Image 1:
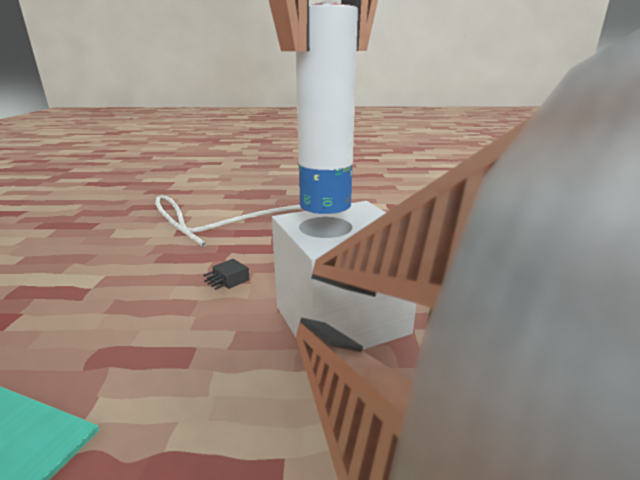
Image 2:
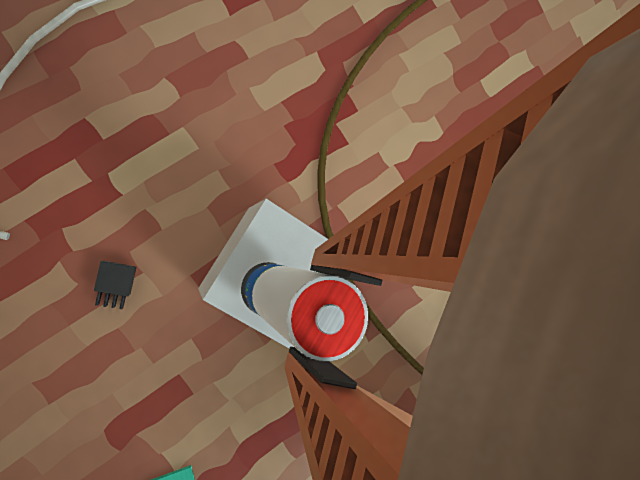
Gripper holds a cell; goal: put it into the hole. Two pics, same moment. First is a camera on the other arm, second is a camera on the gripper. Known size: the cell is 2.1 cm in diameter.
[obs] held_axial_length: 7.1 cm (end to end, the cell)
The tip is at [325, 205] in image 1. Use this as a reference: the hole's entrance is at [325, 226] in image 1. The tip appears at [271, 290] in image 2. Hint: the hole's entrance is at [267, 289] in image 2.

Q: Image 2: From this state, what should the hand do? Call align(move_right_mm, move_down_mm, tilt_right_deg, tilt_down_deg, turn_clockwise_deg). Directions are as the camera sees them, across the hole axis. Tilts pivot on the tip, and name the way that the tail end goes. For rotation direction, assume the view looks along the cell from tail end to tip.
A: align(0.3, 0.4, 0, 0, 0)
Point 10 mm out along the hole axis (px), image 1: [325, 204]
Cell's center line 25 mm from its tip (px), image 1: [325, 143]
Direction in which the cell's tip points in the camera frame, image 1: [0.00, 0.90, 0.43]
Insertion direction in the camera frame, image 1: [0.00, 0.90, 0.43]
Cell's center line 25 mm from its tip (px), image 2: [286, 297]
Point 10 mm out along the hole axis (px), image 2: [272, 291]
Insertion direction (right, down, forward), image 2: [-0.30, 0.00, 0.95]
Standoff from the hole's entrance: 9.3 mm
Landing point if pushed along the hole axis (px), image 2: [267, 288]
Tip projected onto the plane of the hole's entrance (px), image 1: [325, 226]
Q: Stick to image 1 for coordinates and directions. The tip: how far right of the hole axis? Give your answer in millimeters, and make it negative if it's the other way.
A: -0.1
